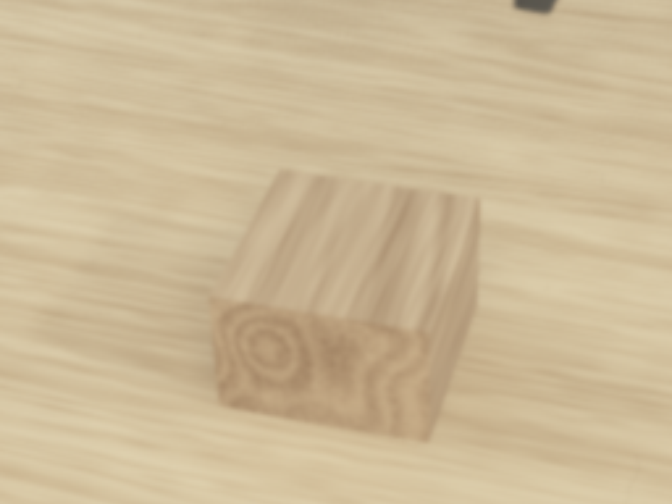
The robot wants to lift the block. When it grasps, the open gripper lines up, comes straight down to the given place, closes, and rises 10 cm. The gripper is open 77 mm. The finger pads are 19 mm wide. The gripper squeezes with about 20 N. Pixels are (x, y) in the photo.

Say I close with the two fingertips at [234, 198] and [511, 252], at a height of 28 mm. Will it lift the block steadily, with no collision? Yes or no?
Yes
